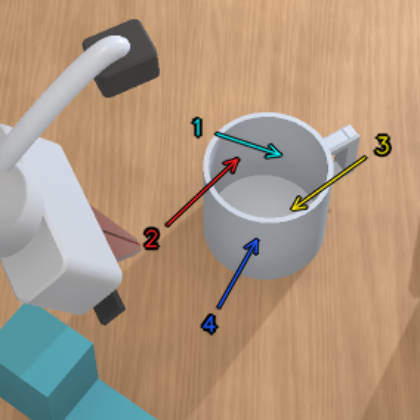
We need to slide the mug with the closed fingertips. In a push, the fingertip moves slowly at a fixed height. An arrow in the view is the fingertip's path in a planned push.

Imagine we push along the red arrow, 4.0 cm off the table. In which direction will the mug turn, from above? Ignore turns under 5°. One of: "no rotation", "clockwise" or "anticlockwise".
clockwise
